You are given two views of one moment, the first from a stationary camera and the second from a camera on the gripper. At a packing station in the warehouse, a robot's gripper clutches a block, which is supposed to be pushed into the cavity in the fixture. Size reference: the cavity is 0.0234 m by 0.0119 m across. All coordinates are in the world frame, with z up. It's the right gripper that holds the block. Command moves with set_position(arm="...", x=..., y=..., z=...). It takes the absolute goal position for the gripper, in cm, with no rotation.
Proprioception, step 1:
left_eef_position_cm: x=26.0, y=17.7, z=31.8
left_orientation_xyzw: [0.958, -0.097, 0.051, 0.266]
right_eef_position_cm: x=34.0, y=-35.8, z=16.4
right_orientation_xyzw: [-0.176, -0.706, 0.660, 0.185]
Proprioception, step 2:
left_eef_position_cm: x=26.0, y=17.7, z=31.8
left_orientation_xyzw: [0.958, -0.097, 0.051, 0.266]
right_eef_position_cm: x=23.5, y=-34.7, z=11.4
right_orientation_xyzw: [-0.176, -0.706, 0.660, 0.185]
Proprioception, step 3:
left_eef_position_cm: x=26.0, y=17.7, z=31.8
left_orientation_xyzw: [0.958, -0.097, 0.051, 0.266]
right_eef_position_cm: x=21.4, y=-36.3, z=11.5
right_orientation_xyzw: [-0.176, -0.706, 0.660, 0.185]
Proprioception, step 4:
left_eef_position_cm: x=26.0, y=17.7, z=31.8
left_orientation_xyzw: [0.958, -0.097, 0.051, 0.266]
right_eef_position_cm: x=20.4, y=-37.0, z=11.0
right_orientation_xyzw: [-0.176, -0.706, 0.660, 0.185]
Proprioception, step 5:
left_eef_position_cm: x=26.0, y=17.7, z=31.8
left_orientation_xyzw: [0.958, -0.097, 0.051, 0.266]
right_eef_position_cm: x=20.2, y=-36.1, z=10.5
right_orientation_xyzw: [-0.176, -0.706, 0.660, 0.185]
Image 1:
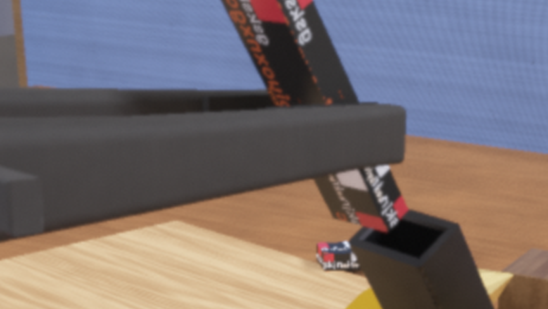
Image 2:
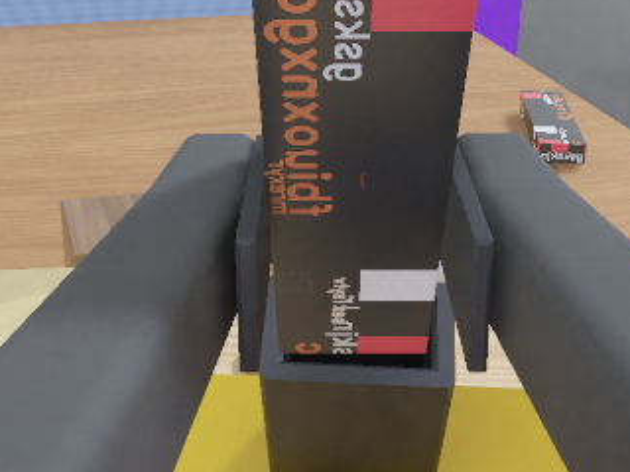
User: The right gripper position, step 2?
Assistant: x=23.5, y=-34.7, z=11.4

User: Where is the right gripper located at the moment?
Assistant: x=20.2, y=-36.1, z=10.5

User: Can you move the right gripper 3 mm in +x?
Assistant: set_position(arm="right", x=20.5, y=-36.1, z=10.5)

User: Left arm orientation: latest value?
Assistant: [0.958, -0.097, 0.051, 0.266]
